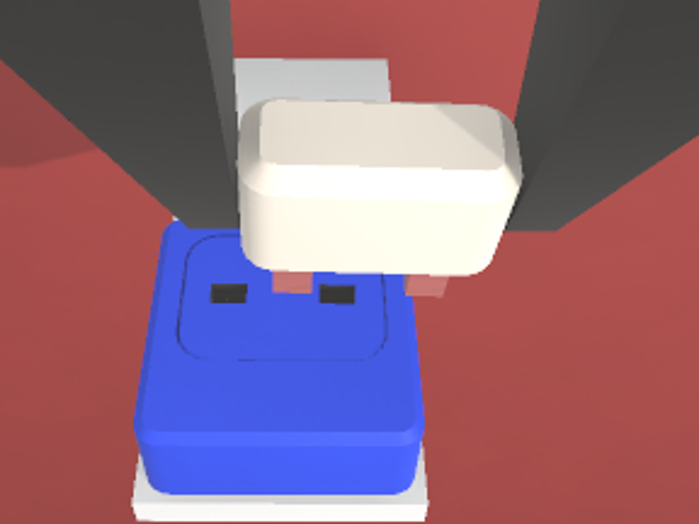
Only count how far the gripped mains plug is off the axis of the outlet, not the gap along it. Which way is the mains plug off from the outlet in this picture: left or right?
right
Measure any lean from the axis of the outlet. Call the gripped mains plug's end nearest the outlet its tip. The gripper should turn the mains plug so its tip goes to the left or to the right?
So the tip goes to the right.
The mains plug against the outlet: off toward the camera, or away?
toward the camera
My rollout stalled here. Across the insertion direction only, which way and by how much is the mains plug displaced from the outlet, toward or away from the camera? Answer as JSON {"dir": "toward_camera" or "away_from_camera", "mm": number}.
{"dir": "toward_camera", "mm": 17.9}
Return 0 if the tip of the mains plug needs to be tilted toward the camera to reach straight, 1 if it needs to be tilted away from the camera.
0
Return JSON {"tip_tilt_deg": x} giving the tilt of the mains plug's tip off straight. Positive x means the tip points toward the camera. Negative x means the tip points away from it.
{"tip_tilt_deg": -10.0}
